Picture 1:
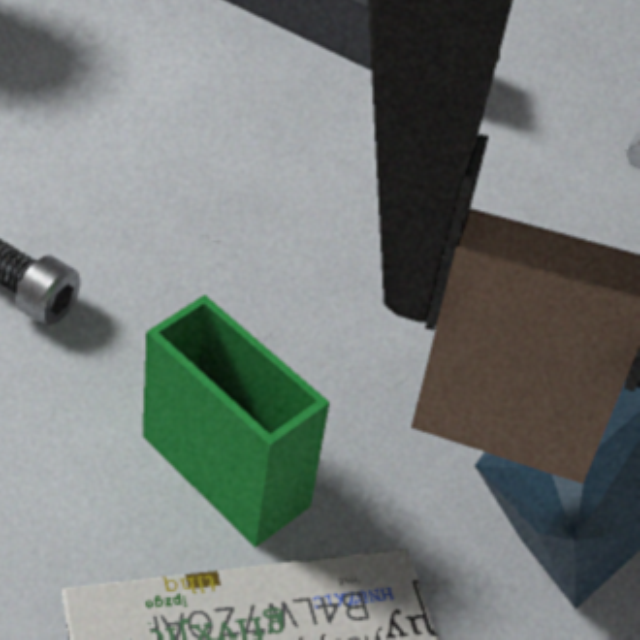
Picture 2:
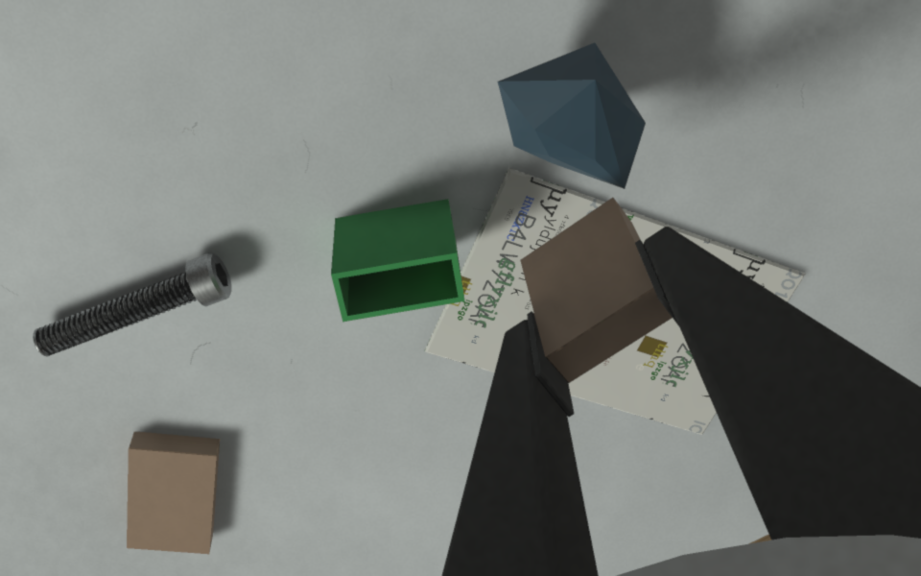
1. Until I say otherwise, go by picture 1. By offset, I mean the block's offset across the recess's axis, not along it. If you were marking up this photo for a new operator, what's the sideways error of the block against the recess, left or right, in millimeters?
Right, 39.9 mm
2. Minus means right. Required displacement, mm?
39.9 mm
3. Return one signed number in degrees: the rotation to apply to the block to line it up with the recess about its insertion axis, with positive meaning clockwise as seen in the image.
28
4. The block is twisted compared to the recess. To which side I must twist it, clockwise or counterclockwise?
Clockwise
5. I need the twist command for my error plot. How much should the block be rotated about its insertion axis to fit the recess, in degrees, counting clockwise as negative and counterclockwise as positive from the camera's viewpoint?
-28°
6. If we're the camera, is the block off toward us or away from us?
toward us
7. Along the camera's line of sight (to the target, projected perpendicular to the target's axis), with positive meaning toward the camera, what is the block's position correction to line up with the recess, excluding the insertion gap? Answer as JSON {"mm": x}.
{"mm": -12.7}
